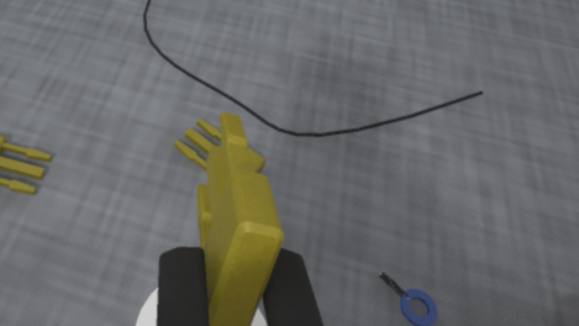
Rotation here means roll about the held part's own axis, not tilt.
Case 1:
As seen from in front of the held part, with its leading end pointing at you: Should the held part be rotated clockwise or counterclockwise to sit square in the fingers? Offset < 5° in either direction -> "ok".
clockwise
